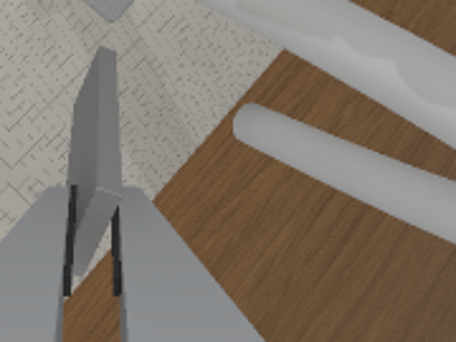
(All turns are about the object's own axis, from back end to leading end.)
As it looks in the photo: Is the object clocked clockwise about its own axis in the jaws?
yes
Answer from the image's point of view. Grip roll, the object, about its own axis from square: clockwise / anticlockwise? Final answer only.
clockwise
